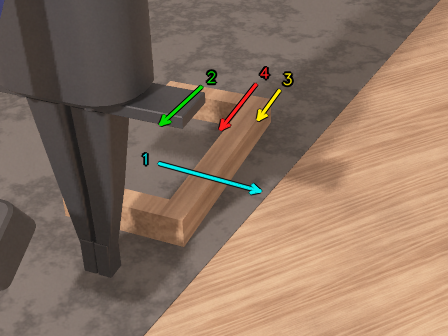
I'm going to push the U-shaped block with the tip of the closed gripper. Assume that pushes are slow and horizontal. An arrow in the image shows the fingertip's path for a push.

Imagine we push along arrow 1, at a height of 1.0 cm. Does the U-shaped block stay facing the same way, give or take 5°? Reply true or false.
false

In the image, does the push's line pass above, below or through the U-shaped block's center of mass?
Below it

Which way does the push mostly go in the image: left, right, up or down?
right

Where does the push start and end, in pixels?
From (159, 163) to (259, 191)
